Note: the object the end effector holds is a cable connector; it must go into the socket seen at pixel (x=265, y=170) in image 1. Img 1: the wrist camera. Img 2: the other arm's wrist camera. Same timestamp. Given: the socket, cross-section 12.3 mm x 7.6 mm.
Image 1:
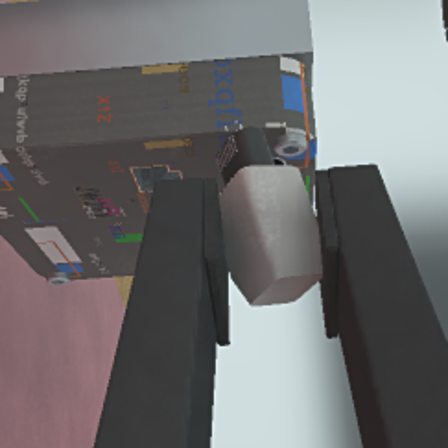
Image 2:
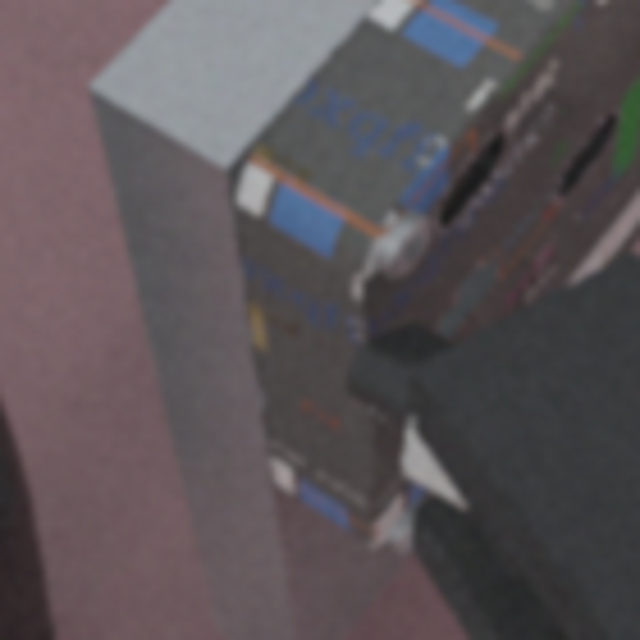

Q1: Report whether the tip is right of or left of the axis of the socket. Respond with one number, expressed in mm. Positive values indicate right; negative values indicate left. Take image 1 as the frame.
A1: -5
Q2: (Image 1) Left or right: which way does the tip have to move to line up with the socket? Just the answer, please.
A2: right
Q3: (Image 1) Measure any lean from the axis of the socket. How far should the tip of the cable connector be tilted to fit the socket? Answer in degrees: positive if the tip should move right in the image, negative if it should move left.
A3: +13°
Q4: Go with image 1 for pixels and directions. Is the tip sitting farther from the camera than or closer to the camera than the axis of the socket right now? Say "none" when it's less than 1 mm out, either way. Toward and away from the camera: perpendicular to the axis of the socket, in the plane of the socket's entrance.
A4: closer
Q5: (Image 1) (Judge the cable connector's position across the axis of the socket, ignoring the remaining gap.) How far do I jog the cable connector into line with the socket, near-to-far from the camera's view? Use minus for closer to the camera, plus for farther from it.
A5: +20 mm
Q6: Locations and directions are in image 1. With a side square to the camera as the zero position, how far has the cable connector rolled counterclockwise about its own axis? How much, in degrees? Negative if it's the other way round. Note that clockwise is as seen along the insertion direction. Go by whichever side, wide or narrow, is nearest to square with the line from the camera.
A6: -35
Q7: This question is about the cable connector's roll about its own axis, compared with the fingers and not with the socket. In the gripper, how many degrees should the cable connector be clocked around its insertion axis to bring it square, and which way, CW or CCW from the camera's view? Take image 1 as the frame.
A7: 30° CCW
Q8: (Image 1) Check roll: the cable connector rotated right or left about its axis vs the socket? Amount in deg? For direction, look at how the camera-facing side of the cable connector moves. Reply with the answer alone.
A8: right, 30 degrees
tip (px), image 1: (239, 144)
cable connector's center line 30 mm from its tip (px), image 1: (286, 289)
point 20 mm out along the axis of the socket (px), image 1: (272, 260)
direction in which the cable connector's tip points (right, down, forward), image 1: [-0.27, -0.87, 0.42]
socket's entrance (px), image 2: (472, 180)
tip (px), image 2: (383, 359)
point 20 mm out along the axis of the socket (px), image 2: (638, 274)
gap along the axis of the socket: 3 mm
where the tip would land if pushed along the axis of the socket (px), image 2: (356, 342)
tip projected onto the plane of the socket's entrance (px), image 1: (238, 127)
